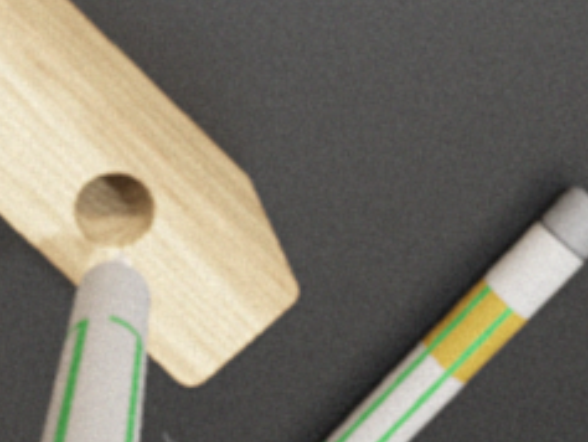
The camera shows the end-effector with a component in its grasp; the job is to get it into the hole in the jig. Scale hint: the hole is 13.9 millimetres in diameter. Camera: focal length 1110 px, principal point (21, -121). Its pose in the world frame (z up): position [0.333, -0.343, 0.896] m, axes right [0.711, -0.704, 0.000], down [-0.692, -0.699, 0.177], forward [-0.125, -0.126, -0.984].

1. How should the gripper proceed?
Swing the component's back end 8.1 degrees right and 6.4 degrees farther from the camera, pivoting on its leading end. Then push it straight in.
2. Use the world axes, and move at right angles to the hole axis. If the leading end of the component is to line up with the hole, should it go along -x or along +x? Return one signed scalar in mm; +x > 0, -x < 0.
0
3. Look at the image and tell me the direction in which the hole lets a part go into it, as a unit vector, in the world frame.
[0.00, 0.00, -1.00]
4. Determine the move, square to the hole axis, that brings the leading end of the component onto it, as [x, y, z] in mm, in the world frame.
[0.5, 0.5, 0.0]
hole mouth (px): (114, 211)
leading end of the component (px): (121, 254)
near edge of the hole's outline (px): (107, 173)
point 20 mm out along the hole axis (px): (125, 274)
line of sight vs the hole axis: 27.2 degrees
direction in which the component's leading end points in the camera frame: [0.16, -0.09, 0.98]
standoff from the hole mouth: 13 mm
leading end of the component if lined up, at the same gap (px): (121, 250)
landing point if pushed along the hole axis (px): (114, 215)
